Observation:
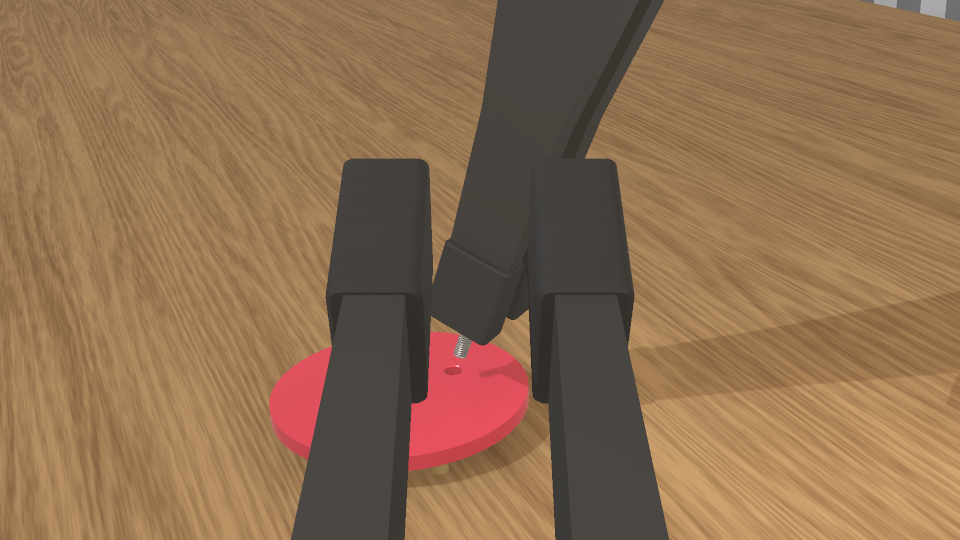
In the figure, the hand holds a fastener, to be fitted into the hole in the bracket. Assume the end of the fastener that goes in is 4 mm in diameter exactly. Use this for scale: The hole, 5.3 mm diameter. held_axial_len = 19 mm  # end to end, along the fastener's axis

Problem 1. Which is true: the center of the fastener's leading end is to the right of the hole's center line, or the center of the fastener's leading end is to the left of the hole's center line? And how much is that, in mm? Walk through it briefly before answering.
Bottom at (459,355), hole at (453,369)
Gap along the axis ≈ 8.0 mm
Pushed straight in, it lands at (461,380)
Its miss has a component of 7.3 px to the right
Scale that way ≈ 3.52 px/mm
Offset = 7.3 / 3.52 = 2.1 mm
Answer: 2.1 mm right

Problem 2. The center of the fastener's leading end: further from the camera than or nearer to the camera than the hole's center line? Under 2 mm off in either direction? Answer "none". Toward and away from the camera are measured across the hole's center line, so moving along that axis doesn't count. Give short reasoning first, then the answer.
Bottom at (459,355), hole at (453,369)
Gap along the axis ≈ 8.0 mm
Pushed straight in, it lands at (461,380)
Its miss has a component of 11.5 px nearer to the camera
Scale that way ≈ 1.66 px/mm
Offset = 11.5 / 1.66 = 6.9 mm
Answer: Nearer
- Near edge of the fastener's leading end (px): (460,358)
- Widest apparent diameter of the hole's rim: 18 px
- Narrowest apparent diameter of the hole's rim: 9 px
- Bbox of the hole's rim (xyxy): [444, 365, 462, 374]
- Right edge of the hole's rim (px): (462,369)
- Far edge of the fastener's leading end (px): (459,352)
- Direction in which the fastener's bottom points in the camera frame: [-0.31, 0.90, 0.30]
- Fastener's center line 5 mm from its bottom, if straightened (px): (458,339)
